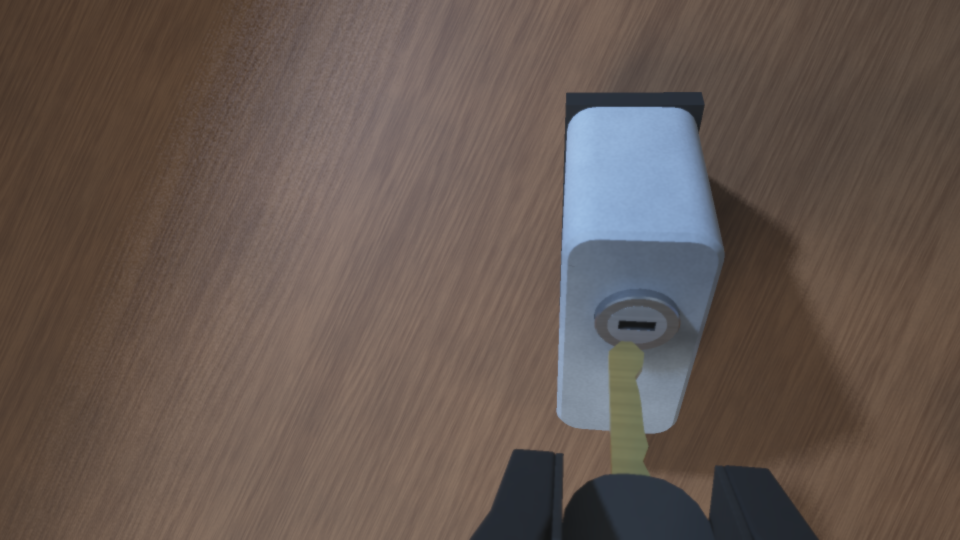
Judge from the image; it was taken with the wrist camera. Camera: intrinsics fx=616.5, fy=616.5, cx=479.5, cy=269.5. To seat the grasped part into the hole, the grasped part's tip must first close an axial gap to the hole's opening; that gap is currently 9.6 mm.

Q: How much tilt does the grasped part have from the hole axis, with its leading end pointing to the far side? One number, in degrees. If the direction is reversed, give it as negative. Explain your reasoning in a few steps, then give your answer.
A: If it were straight, the grasped part would be seen about 52° from end-on
It's seen about 52° from end-on
Its rear end leans 52 - 52 = 0°
So: 0
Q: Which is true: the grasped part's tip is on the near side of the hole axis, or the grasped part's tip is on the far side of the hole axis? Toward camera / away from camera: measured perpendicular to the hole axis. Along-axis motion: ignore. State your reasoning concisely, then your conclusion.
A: Leading end at (626, 344), hole at (636, 325)
Gap along the axis ≈ 9.6 mm
Pushed straight in, it lands at (624, 312)
Its miss has a component of 13.5 px to the near side
Scale that way ≈ 2.71 px/mm
Offset = 13.5 / 2.71 = 5.0 mm
So: Near side
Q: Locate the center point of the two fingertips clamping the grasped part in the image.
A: (634, 504)
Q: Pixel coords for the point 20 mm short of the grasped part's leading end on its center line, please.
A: (630, 423)
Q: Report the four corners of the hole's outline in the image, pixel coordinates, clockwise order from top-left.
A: (618, 320), (656, 322), (654, 330), (617, 329)
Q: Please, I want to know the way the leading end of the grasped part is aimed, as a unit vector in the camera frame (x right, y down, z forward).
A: [0.12, -0.71, 0.69]
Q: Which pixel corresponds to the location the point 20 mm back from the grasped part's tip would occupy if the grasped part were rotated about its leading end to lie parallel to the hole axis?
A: (630, 423)
